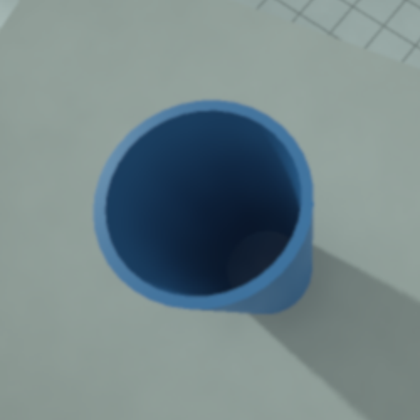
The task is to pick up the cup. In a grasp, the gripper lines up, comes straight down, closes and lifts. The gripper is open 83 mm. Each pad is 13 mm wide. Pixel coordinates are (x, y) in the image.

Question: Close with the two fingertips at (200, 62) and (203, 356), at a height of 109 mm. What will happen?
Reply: The fingers miss it, and close on air.
